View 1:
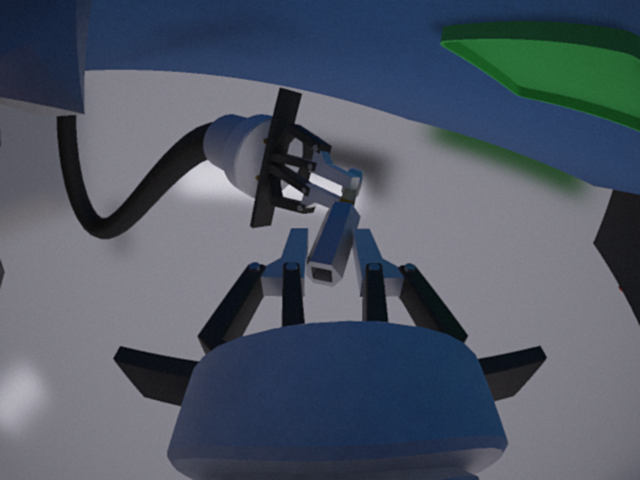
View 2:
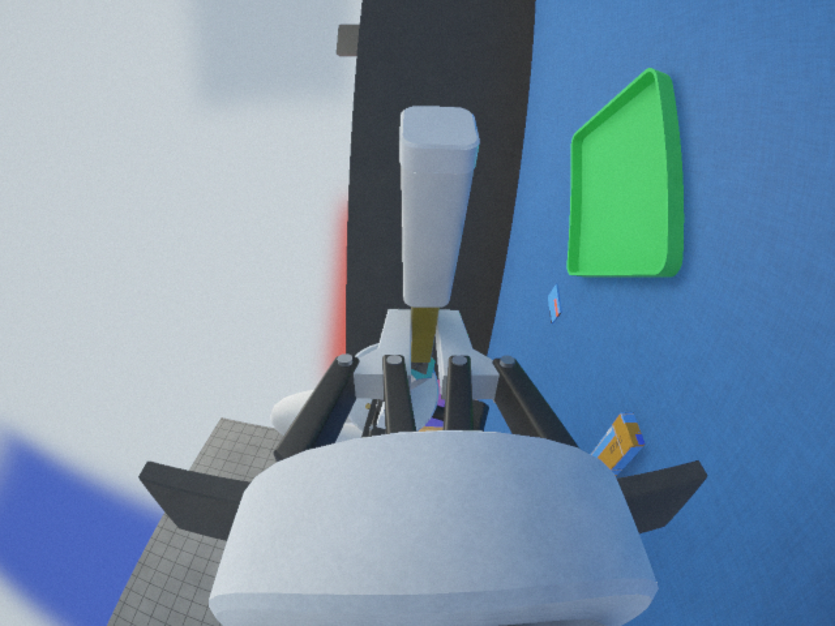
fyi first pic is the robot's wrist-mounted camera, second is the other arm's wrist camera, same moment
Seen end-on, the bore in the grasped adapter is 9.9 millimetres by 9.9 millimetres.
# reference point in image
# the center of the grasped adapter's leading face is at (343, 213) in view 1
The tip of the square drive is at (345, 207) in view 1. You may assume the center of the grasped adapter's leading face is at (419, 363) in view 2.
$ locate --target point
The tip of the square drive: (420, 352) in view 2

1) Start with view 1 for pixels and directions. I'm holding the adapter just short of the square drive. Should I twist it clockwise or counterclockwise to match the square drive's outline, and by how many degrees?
Clockwise, 13.8 degrees.

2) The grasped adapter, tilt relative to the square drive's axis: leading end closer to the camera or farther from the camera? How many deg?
closer, 26.3°

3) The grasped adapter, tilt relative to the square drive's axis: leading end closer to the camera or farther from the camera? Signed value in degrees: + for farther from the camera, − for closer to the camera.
-26.3

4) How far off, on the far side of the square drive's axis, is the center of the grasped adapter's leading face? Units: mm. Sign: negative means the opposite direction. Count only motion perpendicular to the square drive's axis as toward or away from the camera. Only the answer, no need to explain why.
+0.1

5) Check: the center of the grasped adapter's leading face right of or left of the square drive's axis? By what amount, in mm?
0.0 mm

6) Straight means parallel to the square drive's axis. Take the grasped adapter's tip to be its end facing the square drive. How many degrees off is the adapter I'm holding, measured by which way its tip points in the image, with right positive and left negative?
2.2°

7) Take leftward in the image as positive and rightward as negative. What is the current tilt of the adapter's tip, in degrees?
-2.2°
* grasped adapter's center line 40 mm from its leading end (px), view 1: (323, 269)
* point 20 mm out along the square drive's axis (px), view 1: (343, 216)
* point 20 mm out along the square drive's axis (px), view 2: (419, 366)
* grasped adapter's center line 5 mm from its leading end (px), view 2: (415, 366)
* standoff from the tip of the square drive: 14.1 mm
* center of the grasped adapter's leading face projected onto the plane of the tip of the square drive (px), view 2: (420, 352)
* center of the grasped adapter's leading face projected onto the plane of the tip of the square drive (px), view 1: (345, 207)
